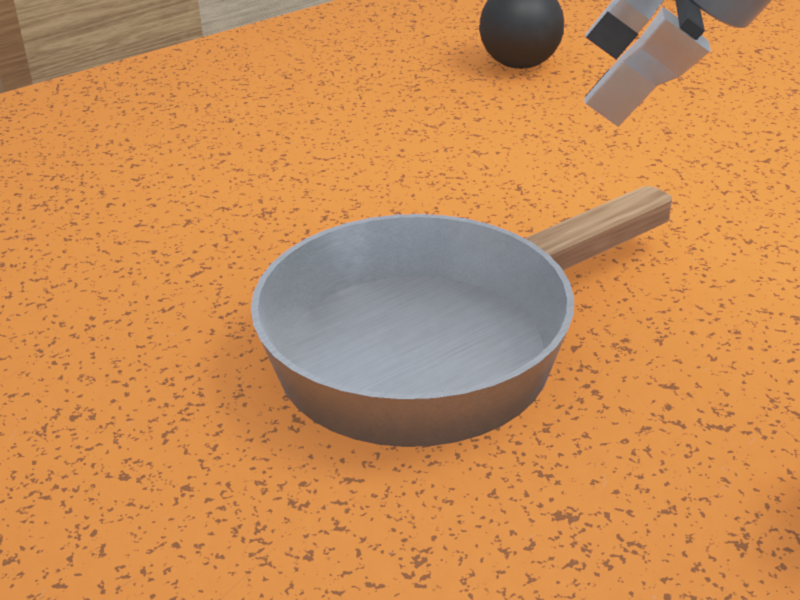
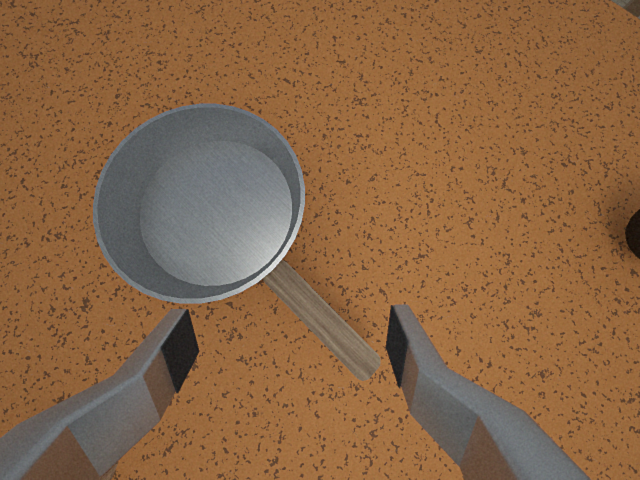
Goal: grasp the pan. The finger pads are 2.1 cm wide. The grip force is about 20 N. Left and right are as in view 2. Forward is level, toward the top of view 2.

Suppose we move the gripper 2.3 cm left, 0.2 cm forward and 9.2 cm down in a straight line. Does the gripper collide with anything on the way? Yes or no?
Yes
